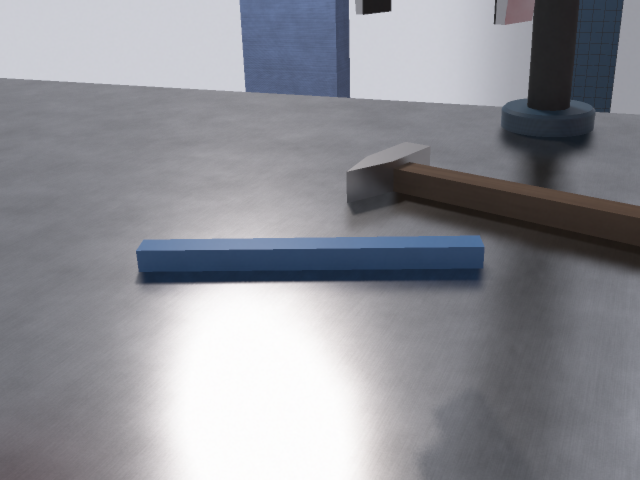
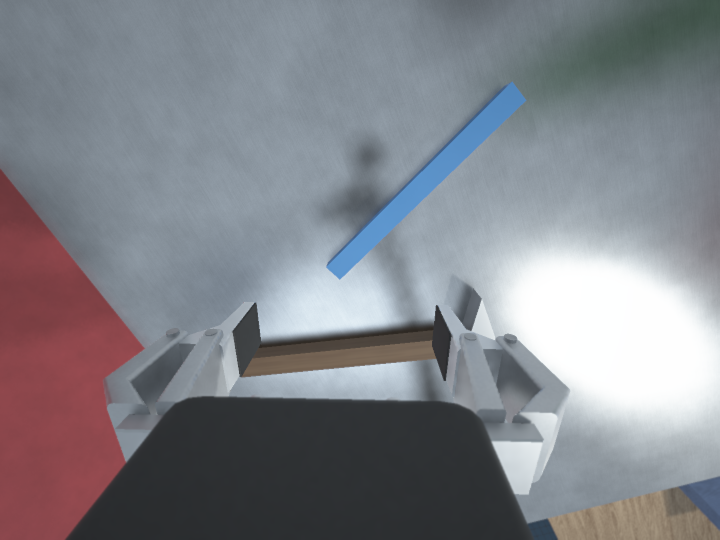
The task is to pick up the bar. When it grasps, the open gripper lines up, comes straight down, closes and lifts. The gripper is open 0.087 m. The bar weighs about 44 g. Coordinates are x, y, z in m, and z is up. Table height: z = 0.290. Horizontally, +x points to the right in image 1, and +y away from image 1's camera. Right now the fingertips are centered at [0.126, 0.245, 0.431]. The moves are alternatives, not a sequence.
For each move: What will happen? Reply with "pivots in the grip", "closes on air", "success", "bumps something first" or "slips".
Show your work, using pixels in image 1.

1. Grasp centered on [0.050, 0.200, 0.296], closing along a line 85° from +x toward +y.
Open fingertips: [290, 330] and [308, 258]
Their height above the table: 0.006 m
Way in: a finger hits the bar at [289, 246].
Answer: bumps something first

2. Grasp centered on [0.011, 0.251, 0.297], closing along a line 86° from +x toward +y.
Open fingertips: [223, 285] and [249, 227]
Their height above the table: 0.007 m
Way in: clear.
The fingers overlap it by 0.007 m from their tips.
Width at the pads: 0.017 m
Once gripped, the pads press on it head-on.
Weight: about 44 g
Center of mass: [309, 253], 0.043 m horizontally from the middle of where it's gripped
The pads can hold that.
Answer: success

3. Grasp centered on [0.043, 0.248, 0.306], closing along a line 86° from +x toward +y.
Open fingertips: [281, 270] and [298, 214]
Their height above the table: 0.016 m
Way in: clear.
Between the pads: nothing. They close 0.002 m short of it.
Answer: closes on air

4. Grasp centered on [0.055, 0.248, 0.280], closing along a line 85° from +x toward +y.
Open fingertips: [304, 313] and [318, 251]
Their height above the table: -0.010 m
Way in: a finger hits the table at [301, 236].
Answer: bumps something first

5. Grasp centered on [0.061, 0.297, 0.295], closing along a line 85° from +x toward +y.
Open fingertips: [314, 252] and [326, 204]
Their height above the table: 0.005 m
Way in: a finger hits the bar at [332, 240].
Answer: bumps something first
